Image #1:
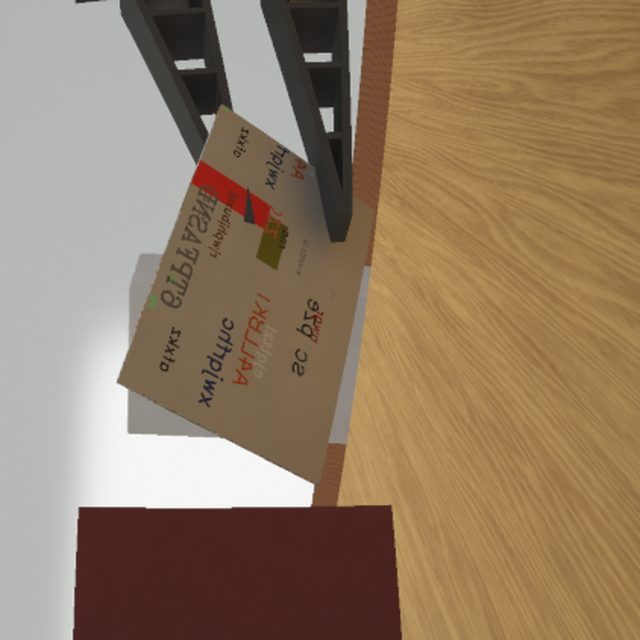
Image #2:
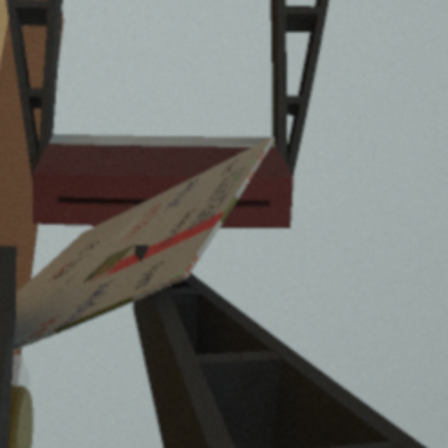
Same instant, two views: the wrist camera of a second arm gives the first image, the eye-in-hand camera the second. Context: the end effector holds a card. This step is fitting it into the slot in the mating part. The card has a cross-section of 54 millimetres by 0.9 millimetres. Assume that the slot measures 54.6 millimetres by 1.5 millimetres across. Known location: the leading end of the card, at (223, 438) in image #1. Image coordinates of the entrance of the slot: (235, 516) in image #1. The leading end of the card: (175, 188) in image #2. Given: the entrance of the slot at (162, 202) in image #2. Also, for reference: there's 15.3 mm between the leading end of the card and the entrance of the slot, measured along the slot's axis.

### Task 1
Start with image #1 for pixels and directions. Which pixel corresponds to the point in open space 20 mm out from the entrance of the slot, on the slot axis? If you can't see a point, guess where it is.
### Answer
(233, 431)

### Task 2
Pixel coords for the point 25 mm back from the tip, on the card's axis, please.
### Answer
(250, 342)

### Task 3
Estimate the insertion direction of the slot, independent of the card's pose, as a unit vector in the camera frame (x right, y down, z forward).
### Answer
[0.01, 0.91, -0.42]

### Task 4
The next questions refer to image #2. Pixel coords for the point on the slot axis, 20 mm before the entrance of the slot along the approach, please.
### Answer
(163, 226)

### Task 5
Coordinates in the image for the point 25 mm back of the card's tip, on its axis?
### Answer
(146, 221)

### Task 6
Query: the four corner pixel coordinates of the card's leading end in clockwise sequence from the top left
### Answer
(87, 230), (267, 138), (269, 142), (88, 233)

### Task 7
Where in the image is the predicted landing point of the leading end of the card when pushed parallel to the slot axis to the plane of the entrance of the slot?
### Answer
(173, 172)

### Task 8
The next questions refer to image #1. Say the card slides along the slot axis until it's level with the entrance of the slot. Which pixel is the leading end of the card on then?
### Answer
(224, 505)

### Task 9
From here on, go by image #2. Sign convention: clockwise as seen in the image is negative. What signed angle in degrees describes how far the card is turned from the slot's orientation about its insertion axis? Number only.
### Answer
31

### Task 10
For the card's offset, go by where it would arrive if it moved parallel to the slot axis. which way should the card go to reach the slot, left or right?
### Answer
left

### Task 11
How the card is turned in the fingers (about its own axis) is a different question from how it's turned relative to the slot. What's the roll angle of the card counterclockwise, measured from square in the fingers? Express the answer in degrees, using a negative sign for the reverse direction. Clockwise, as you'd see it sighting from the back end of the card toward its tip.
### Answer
32

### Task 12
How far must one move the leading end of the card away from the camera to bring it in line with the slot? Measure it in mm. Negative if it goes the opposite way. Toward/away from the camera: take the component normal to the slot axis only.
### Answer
8

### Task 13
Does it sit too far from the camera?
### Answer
No.
